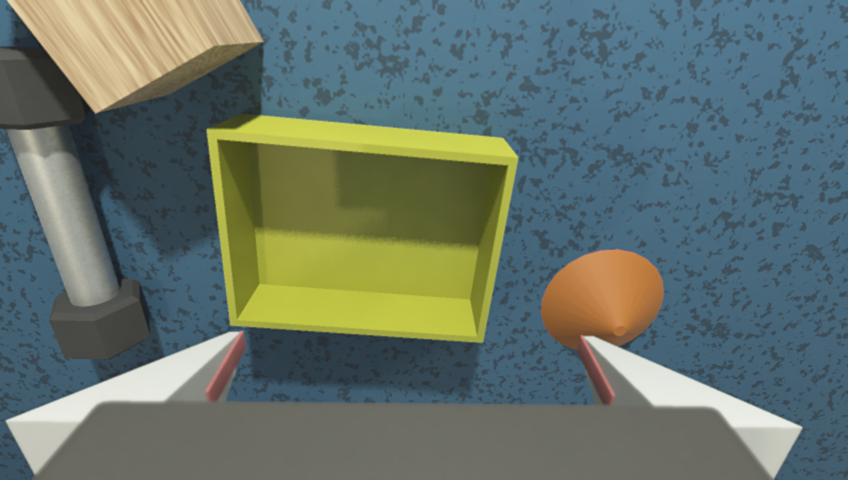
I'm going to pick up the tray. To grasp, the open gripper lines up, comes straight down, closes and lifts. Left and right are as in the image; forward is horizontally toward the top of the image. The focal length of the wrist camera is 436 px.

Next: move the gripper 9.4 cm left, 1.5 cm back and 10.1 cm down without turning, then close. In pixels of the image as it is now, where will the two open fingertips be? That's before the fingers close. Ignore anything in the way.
(139, 239) and (333, 242)

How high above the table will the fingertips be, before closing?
3.3 cm

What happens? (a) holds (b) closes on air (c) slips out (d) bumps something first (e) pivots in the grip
a

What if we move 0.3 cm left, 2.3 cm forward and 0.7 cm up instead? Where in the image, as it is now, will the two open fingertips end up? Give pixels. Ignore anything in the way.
(209, 284) and (590, 290)

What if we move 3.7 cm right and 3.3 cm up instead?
(354, 426) and (777, 430)
